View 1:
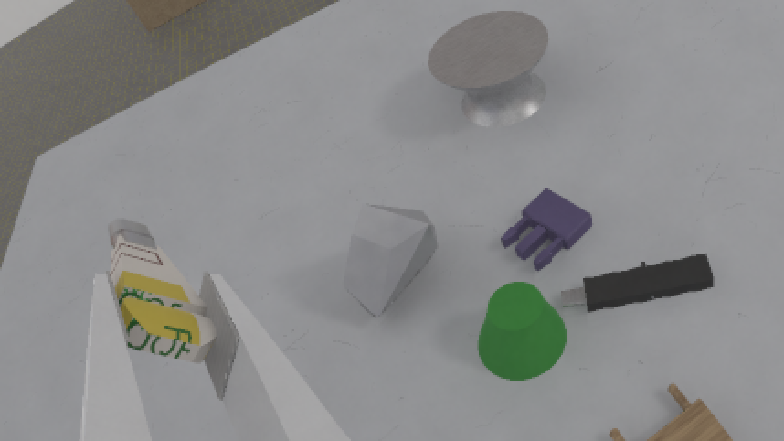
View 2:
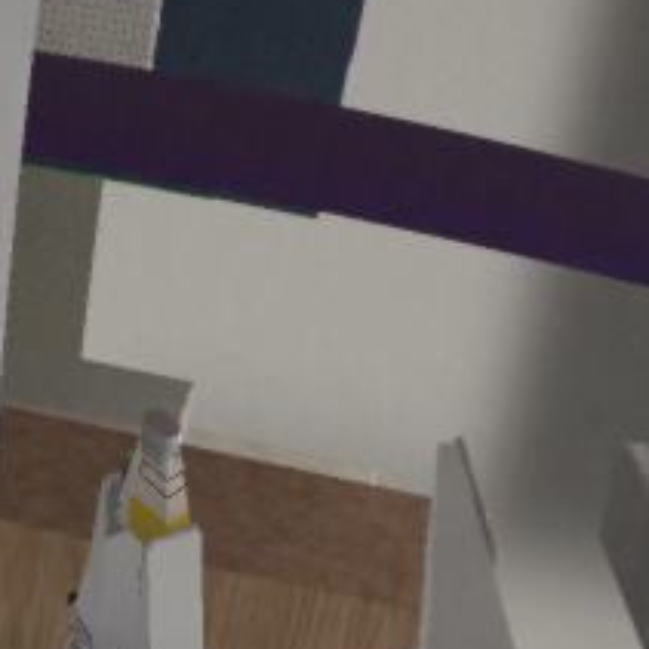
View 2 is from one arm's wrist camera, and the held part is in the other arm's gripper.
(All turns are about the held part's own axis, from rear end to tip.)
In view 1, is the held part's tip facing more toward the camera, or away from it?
Away
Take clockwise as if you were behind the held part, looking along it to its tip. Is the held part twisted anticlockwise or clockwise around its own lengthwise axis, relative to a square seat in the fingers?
Clockwise
